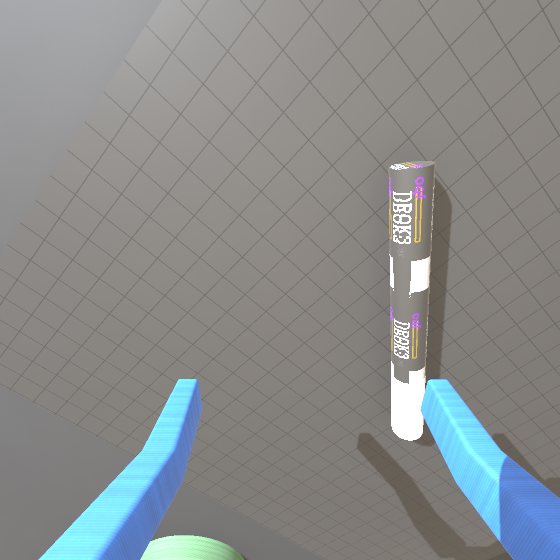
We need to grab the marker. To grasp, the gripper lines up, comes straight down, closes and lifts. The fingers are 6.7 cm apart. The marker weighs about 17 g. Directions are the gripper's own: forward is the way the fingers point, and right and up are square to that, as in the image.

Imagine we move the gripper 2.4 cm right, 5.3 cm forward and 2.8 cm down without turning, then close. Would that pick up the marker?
No.
